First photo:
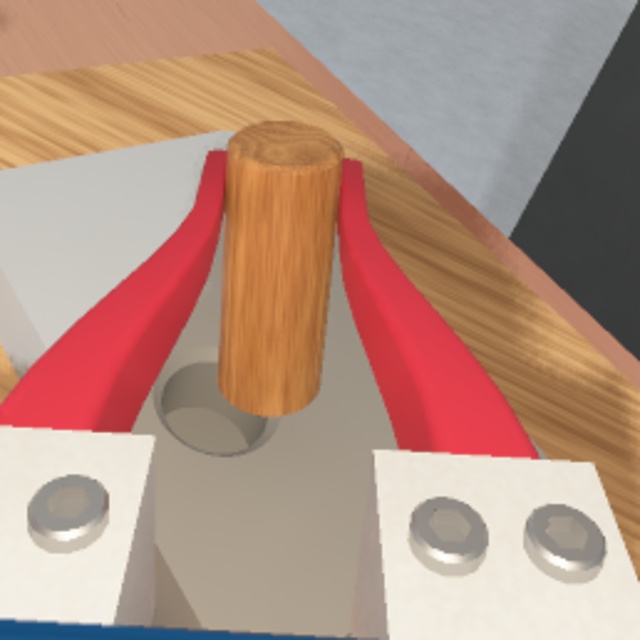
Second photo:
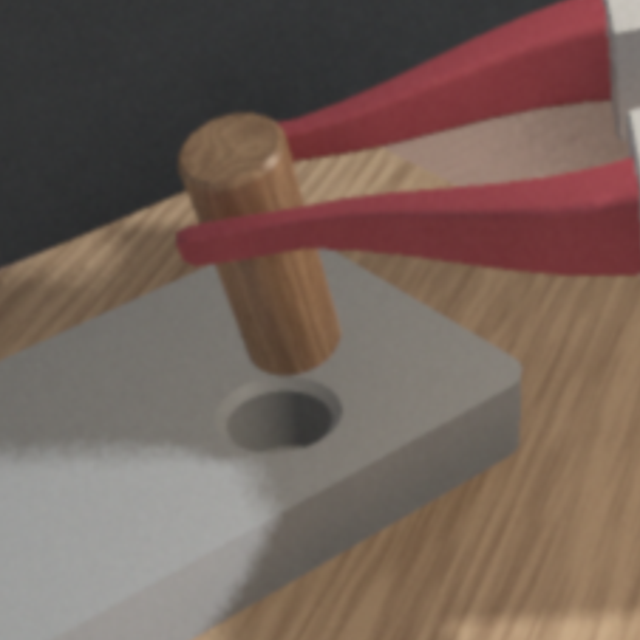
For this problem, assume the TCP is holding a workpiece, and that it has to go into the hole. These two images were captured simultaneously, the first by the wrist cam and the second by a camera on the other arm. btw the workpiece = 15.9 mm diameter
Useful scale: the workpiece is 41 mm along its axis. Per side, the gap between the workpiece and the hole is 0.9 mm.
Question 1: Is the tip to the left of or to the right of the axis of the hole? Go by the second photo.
right
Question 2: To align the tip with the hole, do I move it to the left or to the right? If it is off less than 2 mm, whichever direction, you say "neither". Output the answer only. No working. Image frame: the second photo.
left
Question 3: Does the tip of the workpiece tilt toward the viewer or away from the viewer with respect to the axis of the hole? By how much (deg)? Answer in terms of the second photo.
away, 12 degrees
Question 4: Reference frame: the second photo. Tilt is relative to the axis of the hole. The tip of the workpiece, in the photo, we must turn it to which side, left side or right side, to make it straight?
left
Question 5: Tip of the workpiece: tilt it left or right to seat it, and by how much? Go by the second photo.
Left by 9°
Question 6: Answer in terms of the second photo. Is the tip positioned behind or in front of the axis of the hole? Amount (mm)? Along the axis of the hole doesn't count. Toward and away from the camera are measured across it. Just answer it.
behind, 6 mm
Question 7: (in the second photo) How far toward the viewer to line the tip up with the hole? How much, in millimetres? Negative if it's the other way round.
6
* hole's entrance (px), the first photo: [218, 398]
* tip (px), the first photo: [269, 383]
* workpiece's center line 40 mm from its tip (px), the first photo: [285, 151]
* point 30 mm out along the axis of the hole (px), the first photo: [266, 264]
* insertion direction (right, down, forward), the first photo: [-0.29, 0.82, 0.50]
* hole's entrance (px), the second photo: [278, 413]
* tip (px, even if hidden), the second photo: [294, 343]
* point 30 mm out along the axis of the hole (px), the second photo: [261, 256]
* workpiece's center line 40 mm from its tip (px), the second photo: [232, 154]
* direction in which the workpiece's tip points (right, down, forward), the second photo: [0.23, 0.57, 0.79]
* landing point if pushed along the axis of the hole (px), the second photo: [299, 391]
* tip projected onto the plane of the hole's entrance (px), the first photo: [252, 423]
